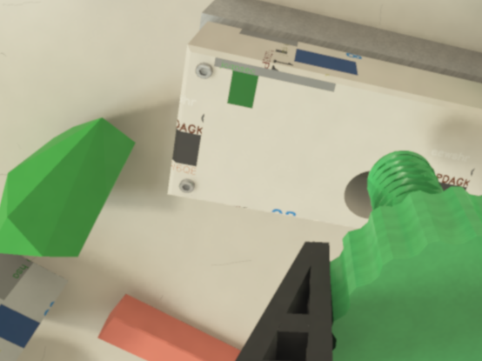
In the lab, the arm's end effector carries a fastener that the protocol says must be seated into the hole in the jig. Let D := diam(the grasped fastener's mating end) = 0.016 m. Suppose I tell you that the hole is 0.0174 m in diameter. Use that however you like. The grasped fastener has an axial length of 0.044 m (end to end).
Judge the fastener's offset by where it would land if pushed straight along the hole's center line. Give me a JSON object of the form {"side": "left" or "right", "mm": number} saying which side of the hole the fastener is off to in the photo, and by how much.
{"side": "right", "mm": 8}

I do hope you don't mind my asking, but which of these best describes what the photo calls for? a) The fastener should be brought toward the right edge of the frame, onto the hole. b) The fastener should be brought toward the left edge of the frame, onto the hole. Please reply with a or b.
b

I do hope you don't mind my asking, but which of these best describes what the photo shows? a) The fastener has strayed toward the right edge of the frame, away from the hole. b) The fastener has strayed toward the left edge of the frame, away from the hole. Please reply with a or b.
a

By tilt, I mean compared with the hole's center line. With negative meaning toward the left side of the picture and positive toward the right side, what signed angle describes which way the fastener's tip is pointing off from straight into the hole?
-3°

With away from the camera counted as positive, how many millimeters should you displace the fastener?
22 mm

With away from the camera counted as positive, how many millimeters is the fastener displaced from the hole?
-22 mm

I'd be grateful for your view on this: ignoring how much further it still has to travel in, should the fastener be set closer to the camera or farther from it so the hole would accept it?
farther
